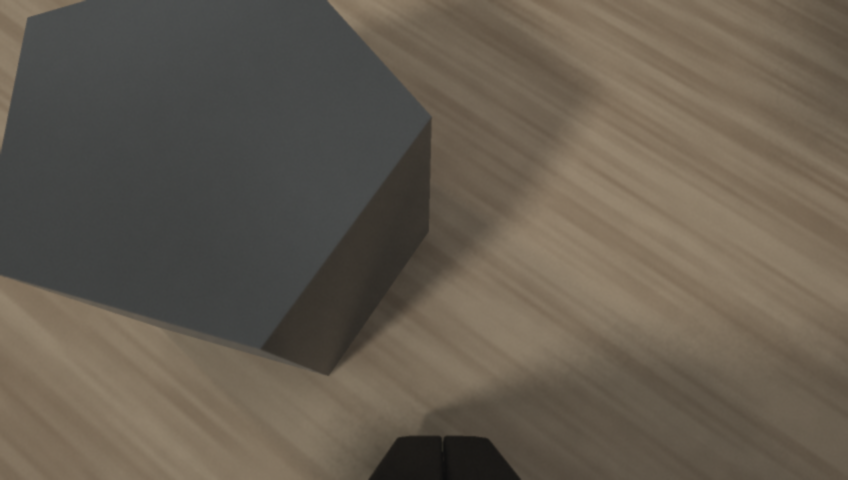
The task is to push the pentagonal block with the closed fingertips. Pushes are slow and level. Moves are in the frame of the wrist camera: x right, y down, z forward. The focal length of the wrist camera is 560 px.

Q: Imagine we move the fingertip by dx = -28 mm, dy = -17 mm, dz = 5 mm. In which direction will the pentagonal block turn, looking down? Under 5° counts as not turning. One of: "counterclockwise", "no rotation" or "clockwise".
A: clockwise

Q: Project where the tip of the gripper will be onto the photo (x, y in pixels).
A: (277, 336)
